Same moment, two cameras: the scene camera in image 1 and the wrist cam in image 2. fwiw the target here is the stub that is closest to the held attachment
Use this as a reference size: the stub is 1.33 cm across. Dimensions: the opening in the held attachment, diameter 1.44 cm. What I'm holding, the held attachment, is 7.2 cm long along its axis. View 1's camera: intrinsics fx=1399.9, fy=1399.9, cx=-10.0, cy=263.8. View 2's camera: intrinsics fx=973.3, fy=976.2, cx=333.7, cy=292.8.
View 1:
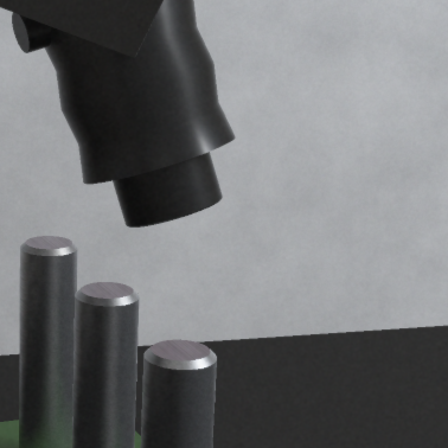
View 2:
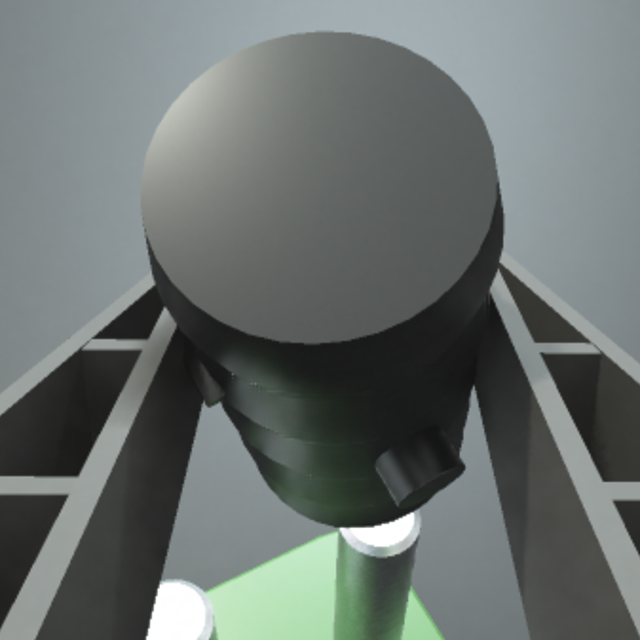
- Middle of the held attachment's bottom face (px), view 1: (174, 212)
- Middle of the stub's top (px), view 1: (180, 350)
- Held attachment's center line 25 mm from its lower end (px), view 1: (134, 79)
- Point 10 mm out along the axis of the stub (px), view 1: (182, 298)
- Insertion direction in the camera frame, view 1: [0.00, 0.95, 0.30]
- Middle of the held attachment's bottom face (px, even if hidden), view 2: (358, 439)
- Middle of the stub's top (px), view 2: (380, 515)
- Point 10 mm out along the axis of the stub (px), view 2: (383, 481)
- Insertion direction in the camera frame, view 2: [-0.02, 0.68, 0.73]
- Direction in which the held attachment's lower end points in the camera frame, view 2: [0.06, 0.40, 0.91]
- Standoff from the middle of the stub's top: 25 mm
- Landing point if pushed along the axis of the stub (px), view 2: (352, 528)
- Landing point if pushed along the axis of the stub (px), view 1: (169, 340)

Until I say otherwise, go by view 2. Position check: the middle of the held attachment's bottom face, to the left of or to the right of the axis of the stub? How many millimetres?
Left, 4 mm

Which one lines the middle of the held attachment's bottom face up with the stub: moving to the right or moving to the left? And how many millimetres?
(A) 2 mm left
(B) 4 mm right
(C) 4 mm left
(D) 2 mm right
B

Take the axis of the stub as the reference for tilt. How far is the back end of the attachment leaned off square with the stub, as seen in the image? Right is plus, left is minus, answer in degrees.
-2.9°

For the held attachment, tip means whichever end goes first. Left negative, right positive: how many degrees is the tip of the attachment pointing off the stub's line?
2.9°

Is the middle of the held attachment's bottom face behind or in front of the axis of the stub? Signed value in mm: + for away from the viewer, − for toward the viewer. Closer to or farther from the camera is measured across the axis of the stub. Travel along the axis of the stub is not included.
-3

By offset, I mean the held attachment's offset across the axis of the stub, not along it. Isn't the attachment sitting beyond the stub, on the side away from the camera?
No

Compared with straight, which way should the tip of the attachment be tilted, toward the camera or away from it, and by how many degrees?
Toward the camera, 19.2°

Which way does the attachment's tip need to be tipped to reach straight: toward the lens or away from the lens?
Toward the lens, by 19.2°.
